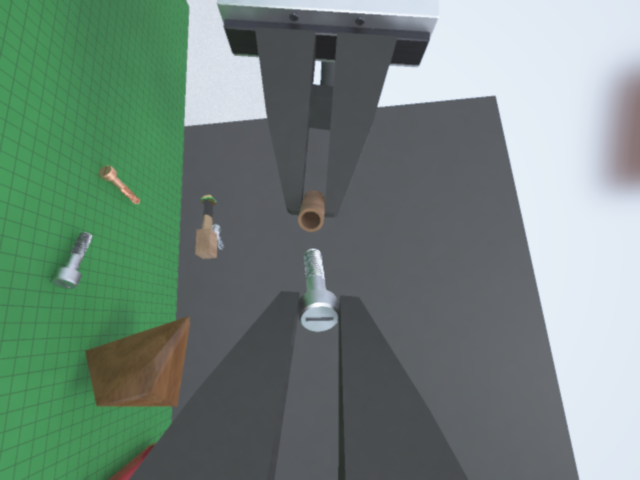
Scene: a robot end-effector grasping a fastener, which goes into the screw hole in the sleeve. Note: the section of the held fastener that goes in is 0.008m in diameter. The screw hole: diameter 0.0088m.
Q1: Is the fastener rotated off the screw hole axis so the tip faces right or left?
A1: Left

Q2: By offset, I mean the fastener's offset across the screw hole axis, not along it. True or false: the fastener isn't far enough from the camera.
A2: False

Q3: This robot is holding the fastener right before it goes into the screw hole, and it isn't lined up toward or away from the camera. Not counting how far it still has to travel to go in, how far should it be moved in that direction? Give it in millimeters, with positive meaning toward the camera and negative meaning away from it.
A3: +16 mm

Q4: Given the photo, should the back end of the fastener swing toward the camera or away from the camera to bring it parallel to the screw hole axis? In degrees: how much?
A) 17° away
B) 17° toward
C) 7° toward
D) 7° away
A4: C

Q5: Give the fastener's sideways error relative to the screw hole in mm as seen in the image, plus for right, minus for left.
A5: +3 mm

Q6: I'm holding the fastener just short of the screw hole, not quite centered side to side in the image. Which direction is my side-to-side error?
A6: Rightward.
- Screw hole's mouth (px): (310, 220)
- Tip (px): (312, 255)
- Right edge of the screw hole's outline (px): (320, 221)
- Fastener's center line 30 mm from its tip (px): (317, 301)
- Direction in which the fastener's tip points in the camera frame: [-0.09, -0.57, 0.82]
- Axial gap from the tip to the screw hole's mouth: 3 mm
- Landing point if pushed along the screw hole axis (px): (312, 252)
